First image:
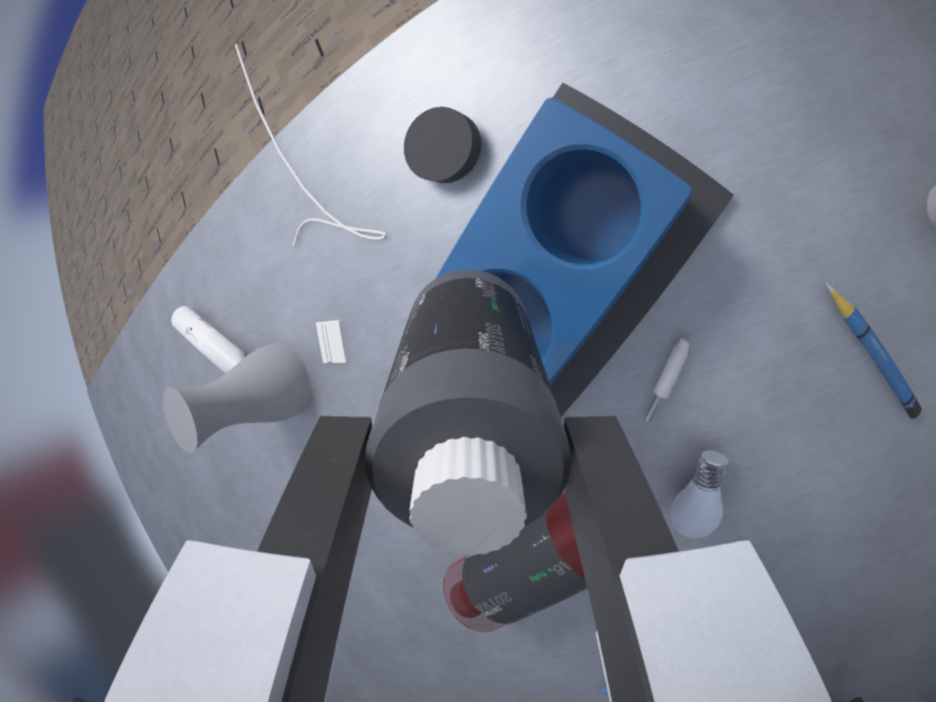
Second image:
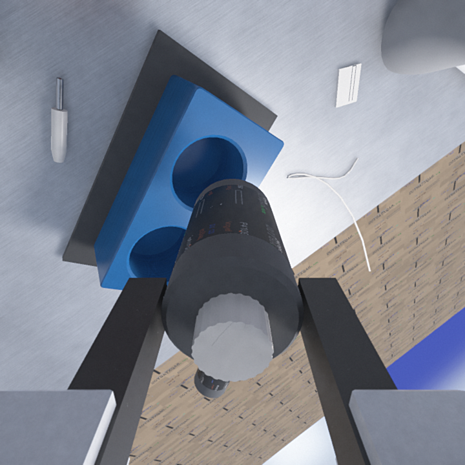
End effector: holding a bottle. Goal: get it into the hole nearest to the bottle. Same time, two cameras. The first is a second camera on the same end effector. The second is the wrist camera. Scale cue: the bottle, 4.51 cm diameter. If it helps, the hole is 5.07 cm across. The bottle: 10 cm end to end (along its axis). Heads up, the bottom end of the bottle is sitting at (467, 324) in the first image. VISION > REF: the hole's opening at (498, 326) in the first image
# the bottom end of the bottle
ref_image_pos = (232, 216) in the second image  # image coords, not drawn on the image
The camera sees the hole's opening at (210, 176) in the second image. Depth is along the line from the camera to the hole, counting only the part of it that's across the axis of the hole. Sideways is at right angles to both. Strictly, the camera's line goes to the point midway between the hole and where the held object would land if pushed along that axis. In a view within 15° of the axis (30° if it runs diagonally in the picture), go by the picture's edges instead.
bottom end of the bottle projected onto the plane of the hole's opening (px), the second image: (208, 188)

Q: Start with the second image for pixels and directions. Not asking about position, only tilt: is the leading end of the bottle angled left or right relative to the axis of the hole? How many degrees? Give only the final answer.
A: 14 degrees right
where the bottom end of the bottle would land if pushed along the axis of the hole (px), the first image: (503, 310)
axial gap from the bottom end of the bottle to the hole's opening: 38.1 mm

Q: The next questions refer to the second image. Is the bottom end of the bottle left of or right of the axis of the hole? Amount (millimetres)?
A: 6.6 mm left
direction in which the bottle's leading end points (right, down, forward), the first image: [0.00, -0.43, 0.90]
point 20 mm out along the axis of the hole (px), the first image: (481, 335)
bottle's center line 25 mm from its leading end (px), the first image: (467, 352)

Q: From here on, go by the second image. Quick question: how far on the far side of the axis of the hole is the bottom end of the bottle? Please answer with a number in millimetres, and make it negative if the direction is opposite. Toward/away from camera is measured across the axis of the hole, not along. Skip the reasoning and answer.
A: 5.2

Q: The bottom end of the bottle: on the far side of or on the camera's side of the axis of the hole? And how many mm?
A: 5.2 mm to the far side

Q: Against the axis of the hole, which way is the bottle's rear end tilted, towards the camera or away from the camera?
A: towards
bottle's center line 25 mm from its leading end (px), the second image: (232, 235)
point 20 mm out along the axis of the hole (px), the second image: (223, 189)

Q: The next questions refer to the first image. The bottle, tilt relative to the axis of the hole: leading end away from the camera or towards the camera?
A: away
